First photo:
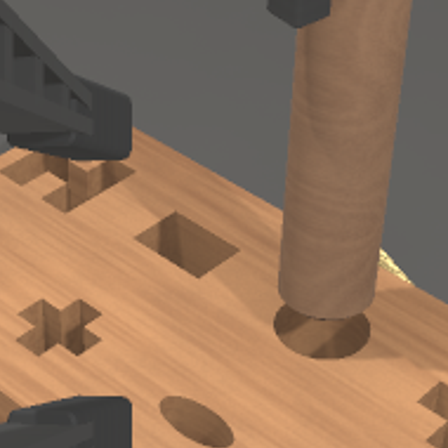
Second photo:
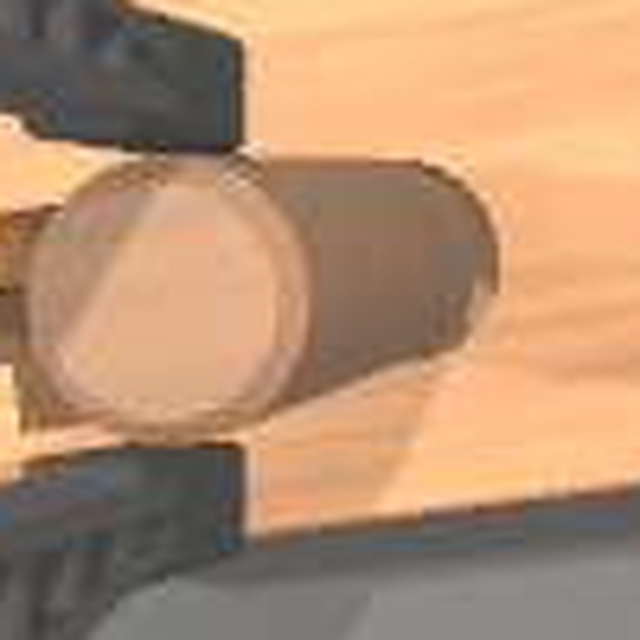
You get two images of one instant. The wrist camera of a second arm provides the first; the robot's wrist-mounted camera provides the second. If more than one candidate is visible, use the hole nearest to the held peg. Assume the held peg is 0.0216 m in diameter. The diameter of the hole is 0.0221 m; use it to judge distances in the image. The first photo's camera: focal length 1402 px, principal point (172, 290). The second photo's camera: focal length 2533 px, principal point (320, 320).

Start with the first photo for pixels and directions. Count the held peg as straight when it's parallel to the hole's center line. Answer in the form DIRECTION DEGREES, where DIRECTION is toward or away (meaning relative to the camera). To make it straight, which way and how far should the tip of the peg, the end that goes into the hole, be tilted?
away 4
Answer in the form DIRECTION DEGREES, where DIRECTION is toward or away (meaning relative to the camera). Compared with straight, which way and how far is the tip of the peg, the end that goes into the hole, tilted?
toward 4
